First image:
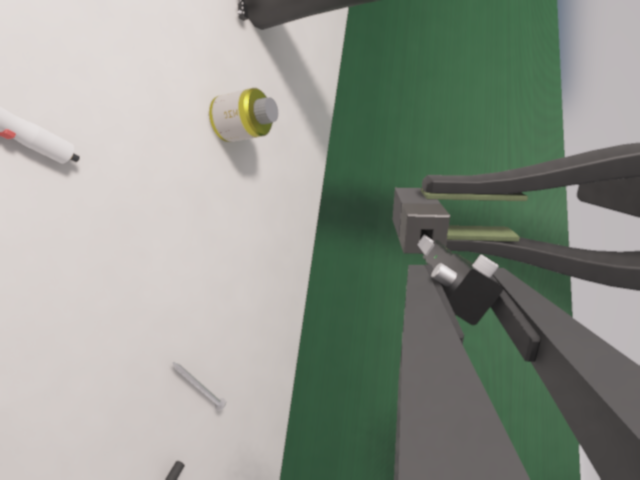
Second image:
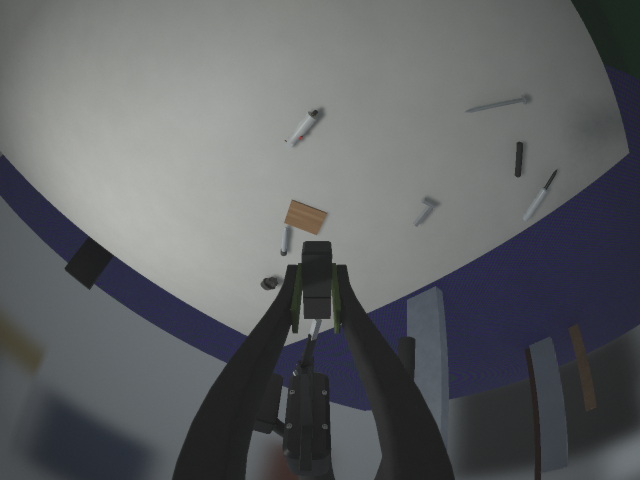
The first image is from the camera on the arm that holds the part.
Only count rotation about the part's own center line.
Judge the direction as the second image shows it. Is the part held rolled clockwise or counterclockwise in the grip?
Counterclockwise
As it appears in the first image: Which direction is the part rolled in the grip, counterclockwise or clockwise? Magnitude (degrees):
Clockwise, 31.2°
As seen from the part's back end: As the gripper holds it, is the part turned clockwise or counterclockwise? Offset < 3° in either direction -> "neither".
Clockwise
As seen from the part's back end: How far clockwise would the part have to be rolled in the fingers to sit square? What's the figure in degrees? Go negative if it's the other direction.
-31.2
